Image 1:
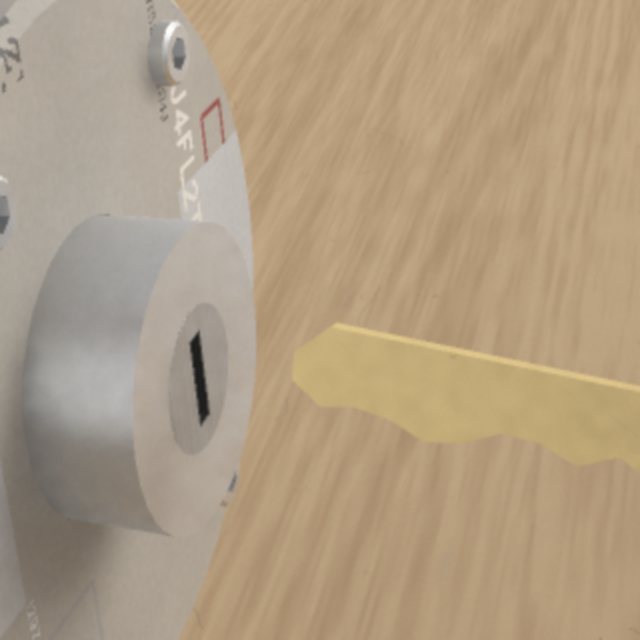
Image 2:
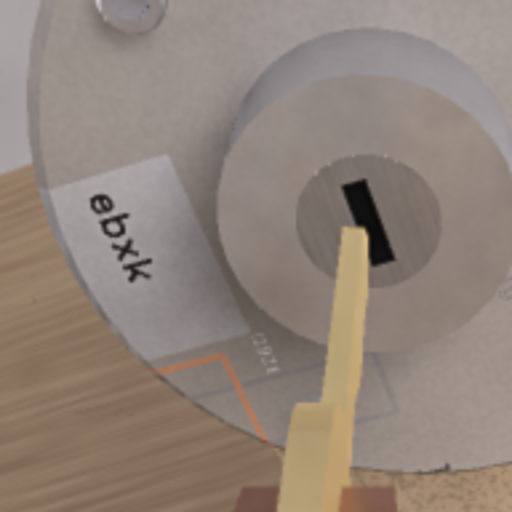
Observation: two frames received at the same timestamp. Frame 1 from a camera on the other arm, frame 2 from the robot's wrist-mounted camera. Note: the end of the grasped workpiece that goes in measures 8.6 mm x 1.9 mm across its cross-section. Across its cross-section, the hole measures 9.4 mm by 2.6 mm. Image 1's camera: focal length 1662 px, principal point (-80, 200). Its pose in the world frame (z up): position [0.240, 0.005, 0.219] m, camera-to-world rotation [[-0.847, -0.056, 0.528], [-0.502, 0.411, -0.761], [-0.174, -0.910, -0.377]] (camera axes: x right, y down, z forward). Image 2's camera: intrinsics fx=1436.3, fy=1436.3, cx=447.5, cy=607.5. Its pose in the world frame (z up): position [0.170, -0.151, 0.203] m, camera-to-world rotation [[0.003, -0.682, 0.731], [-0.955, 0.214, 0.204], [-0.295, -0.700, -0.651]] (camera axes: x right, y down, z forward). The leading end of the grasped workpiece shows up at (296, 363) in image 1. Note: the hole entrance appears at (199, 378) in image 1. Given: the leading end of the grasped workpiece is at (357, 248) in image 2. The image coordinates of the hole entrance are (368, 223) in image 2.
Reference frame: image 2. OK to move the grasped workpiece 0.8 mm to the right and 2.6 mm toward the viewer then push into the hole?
Not yet. That move goes the wrong way. Swing the grasped workpiece's back end 6 deg toward the viewer, pivoting on its leading end. Twist it 17 deg anticlockwise, as seen from its back end. Move the grasped workpiece 0.8 mm to the right and 2.6 mm away from the viewer. Then slide it straight in.
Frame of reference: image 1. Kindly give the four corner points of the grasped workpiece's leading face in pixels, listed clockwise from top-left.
(294, 352), (302, 347), (298, 374), (291, 379)
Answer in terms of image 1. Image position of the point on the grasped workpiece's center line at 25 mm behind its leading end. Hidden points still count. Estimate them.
(579, 427)
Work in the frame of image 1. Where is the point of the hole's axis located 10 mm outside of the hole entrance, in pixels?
(300, 390)
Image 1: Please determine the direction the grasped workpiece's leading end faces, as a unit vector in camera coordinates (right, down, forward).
[-0.83, -0.16, 0.53]
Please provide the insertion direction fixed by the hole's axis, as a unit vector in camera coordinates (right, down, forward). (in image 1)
[-0.85, -0.06, 0.53]
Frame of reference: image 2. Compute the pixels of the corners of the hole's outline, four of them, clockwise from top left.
(340, 185), (365, 178), (396, 260), (371, 267)
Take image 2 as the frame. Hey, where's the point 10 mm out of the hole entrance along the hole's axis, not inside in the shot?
(364, 274)
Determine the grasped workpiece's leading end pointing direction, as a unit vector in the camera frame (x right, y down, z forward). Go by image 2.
[0.02, -0.75, 0.66]
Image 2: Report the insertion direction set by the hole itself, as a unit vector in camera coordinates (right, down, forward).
[0.00, -0.68, 0.73]
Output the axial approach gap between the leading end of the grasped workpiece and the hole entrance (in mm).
9.8 mm
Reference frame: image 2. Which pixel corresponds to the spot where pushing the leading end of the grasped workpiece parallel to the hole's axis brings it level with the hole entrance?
(362, 198)
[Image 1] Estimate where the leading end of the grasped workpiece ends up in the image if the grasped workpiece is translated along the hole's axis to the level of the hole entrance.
(197, 352)
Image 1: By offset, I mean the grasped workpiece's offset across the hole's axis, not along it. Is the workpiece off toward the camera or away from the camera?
toward the camera
